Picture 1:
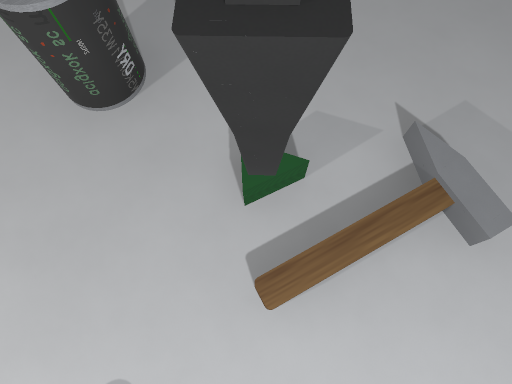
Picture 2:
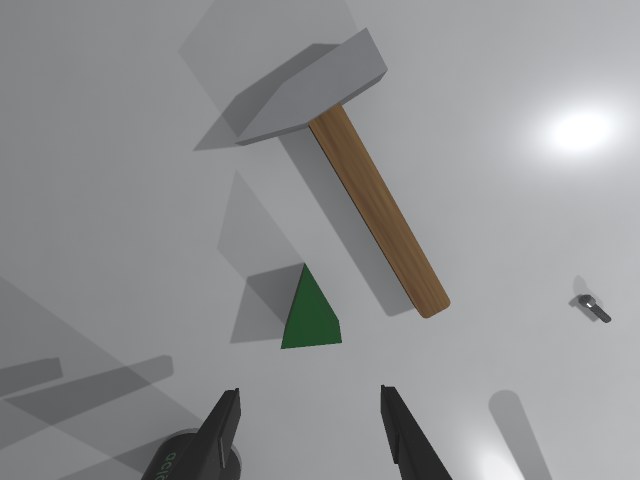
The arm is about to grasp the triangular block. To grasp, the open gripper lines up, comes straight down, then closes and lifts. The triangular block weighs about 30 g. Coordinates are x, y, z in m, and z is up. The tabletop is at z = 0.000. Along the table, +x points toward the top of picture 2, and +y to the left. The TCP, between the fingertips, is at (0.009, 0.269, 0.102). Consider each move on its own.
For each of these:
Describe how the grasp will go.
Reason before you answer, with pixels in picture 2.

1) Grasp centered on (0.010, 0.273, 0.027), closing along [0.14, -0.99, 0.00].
Open fingertips: (260, 326) and (352, 314)
Their height above the table: 0.027 m
Way in: clear.
The fingers overlap it by 0.005 m from their tips.
Width at the pads: 0.033 m
Once gripped, the pads press on it about 25° from head-on.
Weight: about 30 g
Center of mass: (309, 312), 0.001 m horizontally from the middle of where it's gripped
The pads can hold that.
Answer: It's held firmly, and lifts cleanly.

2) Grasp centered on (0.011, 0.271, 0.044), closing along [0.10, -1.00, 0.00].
Open fingertips: (258, 335) and (358, 326)
Their height above the table: 0.044 m
Way in: clear.
Between the pads: nothing. They close 0.012 m short of it.
Answer: The fingers miss it, and close on air.
